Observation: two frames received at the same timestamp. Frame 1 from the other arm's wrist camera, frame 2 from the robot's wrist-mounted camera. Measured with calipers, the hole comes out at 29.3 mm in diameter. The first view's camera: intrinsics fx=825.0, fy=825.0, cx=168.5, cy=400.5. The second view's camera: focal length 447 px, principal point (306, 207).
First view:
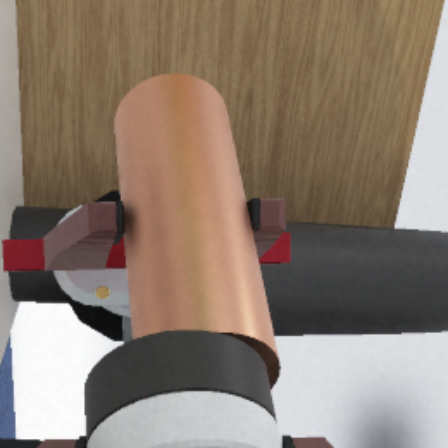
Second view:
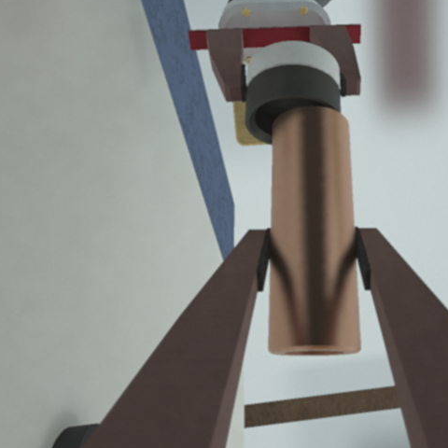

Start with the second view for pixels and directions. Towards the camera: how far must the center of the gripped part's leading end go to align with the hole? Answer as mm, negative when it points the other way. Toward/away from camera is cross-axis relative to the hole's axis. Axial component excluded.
0
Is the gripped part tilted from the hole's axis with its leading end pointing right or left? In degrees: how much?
0°
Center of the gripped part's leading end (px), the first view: (208, 378)
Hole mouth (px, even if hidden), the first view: (176, 388)
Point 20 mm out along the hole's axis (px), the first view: (167, 311)
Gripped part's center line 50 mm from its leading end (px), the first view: (183, 204)
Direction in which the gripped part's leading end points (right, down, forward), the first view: [0.09, 0.82, -0.56]
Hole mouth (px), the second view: (293, 124)
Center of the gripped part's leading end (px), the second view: (310, 128)
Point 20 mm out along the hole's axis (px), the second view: (293, 171)
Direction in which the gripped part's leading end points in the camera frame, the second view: [-0.01, -0.93, 0.38]
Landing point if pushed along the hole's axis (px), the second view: (310, 124)
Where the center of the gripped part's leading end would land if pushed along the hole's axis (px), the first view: (209, 385)
